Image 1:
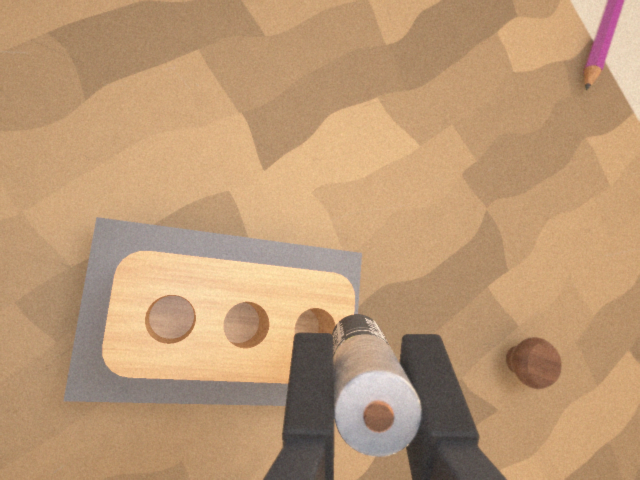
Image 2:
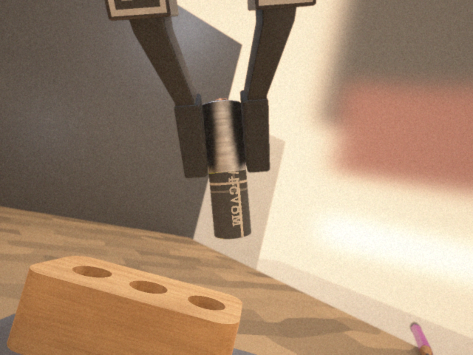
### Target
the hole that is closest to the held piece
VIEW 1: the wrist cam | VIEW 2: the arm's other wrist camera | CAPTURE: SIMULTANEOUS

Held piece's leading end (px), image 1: [356, 339]
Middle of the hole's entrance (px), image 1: [315, 330]
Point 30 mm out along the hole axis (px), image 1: [348, 336]
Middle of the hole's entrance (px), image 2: [206, 302]
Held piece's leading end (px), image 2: [232, 234]
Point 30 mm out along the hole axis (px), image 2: [225, 224]
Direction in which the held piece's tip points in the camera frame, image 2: [0.09, 0.99, 0.07]
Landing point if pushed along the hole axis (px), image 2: [215, 305]
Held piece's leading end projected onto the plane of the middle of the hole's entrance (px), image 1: [325, 332]
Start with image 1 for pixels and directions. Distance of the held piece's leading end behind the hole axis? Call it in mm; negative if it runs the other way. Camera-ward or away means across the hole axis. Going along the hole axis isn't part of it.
+3.8
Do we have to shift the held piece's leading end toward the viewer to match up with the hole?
Yes
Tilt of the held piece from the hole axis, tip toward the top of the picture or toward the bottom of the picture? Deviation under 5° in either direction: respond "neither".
Up
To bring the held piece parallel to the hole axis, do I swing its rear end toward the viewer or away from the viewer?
Away
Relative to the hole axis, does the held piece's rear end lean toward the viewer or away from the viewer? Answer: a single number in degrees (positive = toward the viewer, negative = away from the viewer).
+17
